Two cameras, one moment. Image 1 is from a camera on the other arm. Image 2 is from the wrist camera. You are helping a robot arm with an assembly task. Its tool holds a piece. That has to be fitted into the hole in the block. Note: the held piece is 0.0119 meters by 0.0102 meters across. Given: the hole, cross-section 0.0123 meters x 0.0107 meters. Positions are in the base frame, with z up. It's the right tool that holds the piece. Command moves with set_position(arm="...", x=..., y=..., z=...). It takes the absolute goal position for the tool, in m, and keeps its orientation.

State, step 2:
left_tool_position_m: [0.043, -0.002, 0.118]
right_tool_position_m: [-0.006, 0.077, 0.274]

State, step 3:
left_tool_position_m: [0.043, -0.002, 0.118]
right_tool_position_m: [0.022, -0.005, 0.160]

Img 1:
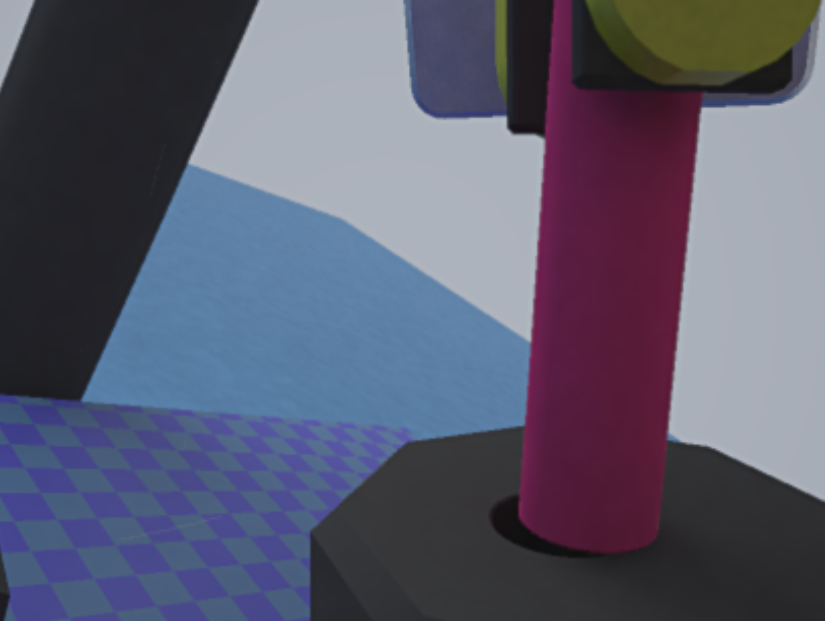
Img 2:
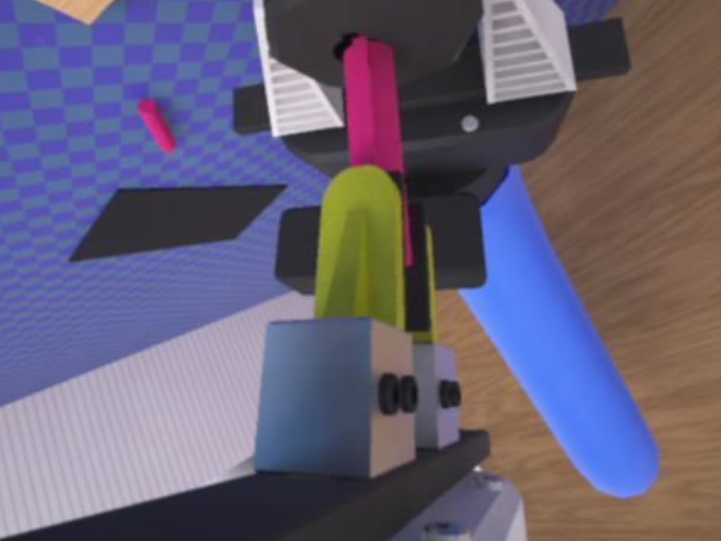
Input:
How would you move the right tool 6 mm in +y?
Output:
set_position(arm="right", x=0.022, y=0.001, z=0.160)
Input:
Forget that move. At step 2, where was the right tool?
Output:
[-0.006, 0.077, 0.274]
